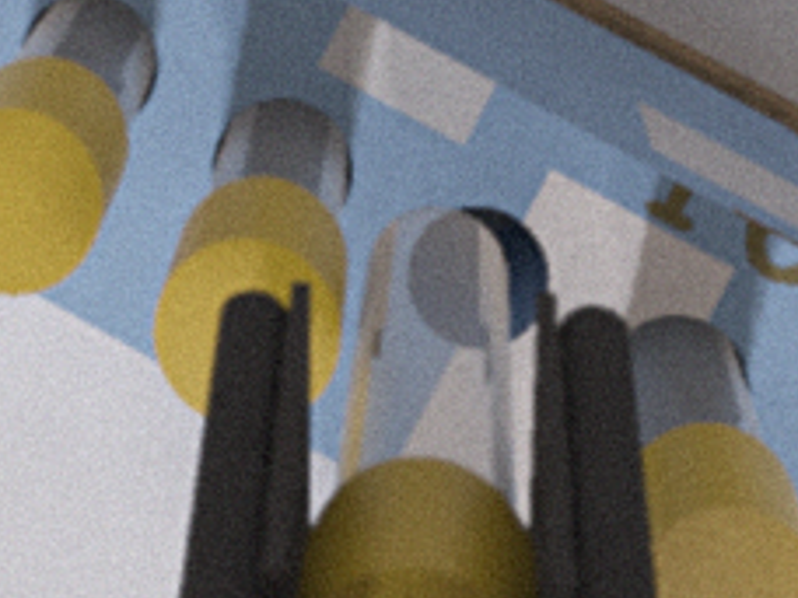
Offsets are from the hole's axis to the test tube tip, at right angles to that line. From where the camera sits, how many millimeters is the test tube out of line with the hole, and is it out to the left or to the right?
2.5 mm, to the left
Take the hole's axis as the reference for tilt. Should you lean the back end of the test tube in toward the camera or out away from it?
away
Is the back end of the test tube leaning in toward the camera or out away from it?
toward
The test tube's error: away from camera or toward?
Toward the camera.
